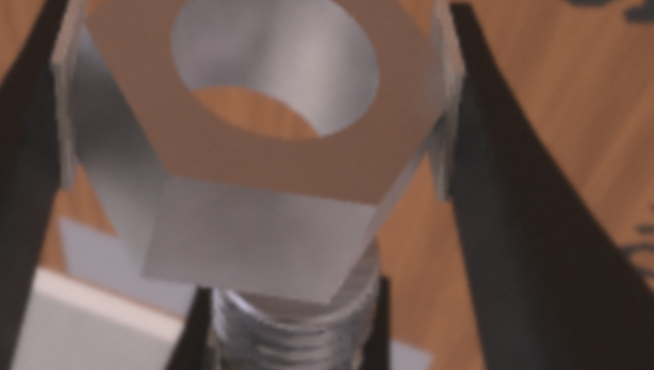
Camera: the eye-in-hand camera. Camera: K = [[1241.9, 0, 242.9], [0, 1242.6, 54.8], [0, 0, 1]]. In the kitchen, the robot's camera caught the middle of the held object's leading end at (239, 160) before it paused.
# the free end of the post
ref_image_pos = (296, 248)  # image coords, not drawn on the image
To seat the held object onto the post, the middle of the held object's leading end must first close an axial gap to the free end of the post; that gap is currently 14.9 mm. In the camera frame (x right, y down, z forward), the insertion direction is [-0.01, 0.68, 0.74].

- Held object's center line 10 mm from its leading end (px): (260, 100)
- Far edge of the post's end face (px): (297, 184)
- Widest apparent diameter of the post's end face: 160 px
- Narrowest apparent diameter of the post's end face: 134 px
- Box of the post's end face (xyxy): [216, 184, 375, 318]
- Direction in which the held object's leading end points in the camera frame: [-0.21, 0.66, 0.73]
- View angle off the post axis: 34°
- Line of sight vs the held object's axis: 39°
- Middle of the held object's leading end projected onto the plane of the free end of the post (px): (238, 240)
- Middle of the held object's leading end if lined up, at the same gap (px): (302, 168)
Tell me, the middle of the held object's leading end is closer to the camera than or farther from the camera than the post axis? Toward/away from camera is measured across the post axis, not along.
Farther
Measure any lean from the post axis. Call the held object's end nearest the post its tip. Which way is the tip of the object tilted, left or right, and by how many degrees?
Left, 12 degrees
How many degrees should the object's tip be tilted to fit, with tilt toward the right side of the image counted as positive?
12°
